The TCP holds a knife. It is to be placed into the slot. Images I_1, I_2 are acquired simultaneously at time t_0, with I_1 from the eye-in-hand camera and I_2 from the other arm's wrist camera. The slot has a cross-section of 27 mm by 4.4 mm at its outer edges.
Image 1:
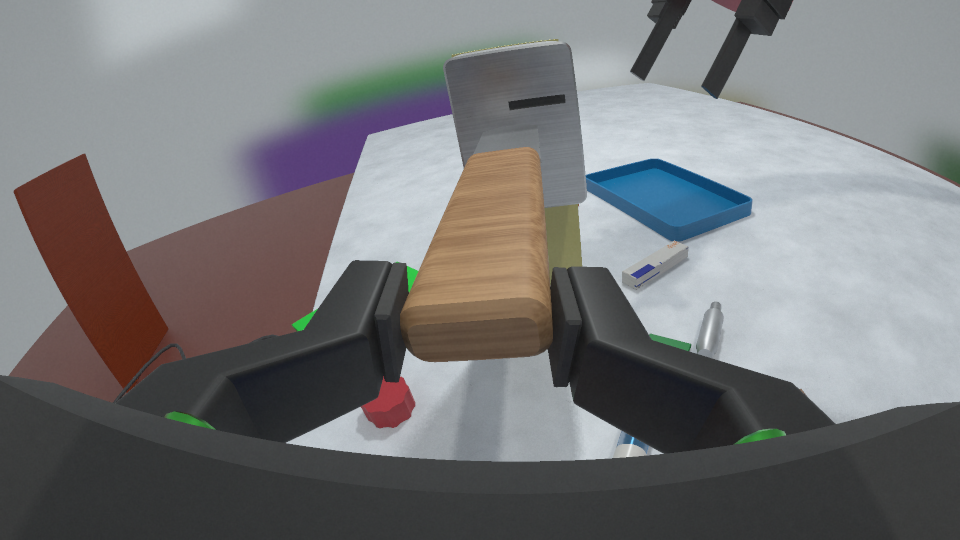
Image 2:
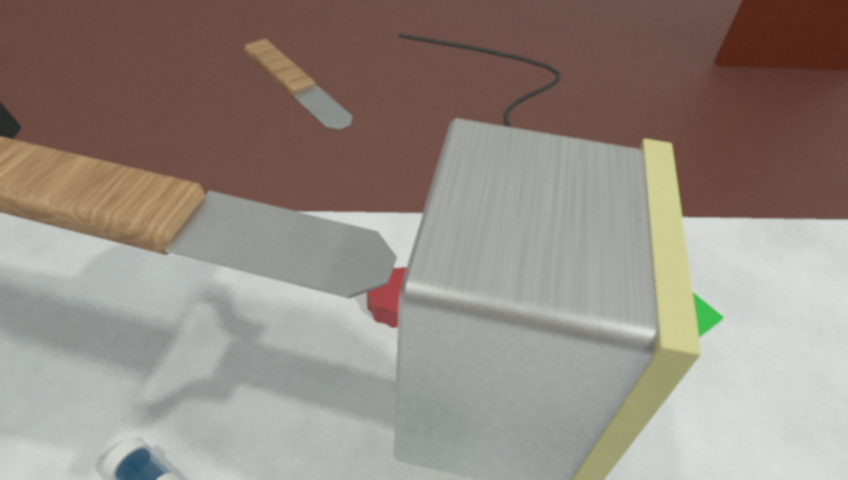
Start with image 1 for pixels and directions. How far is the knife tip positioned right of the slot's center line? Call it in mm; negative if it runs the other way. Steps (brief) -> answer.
Tip at (510, 126), slot at (537, 102)
Gap along the axis ≈ 9.0 mm
Pushed straight in, it lands at (510, 122)
Its miss has a component of 25.9 px left
Scale that way ≈ 2.1 px/mm
Offset = 25.9 / 2.1 = 12.3 mm
Answer: -12.3
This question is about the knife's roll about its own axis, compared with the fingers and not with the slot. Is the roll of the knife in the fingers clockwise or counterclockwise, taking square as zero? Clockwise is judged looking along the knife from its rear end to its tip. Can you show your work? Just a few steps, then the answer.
Across its tip, its midline runs from (500, 127) to (521, 125)
Square in the fingers, that would run from (500, 125) to (521, 127)
So it's rolled about 12° counterclockwise
Answer: Counterclockwise
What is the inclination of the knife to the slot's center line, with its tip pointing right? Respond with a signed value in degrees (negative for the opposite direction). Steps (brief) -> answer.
Tip at (510, 126)
50 mm back along its center line: (505, 155)
If it were straight, that would be at (513, 155)
The difference has a component of 7.9 px left
At about 2.87 px/mm, that's 7.9 / 2.87 = 2.8 mm
Its rear end leans asin(2.8 / 50) = 3° that way, so its tip points right
Answer: +3
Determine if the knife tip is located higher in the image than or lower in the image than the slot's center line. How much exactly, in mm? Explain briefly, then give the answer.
Tip at (510, 126), slot at (537, 102)
Gap along the axis ≈ 9.0 mm
Pushed straight in, it lands at (510, 122)
Its miss has a component of 21.4 px down in the image
Scale that way ≈ 2.03 px/mm
Offset = 21.4 / 2.03 = 10.5 mm
Answer: Lower, 10.5 mm
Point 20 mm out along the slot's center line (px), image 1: (540, 108)
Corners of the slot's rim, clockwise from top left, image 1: (508, 101), (564, 94), (565, 103), (509, 110)
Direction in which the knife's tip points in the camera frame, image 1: [0.10, -0.52, 0.85]
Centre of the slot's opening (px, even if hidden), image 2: (414, 298)
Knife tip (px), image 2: (392, 270)
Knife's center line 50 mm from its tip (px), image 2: (223, 228)
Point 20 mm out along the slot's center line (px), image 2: (335, 283)
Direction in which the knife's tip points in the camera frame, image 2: [0.96, 0.23, -0.13]
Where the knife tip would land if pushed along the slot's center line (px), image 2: (424, 276)
